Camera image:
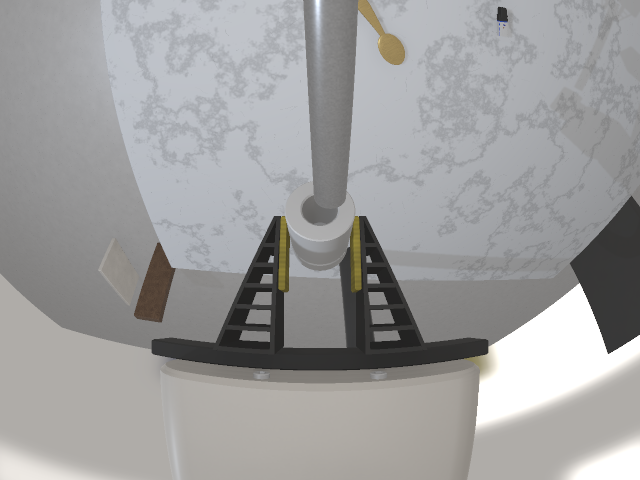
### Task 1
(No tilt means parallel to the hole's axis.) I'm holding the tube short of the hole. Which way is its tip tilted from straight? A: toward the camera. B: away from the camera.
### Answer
A
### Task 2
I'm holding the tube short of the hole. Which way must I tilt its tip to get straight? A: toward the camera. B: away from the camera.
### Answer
B
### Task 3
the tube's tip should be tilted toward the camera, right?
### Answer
no
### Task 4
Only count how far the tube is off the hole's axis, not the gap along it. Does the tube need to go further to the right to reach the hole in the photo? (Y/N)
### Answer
N
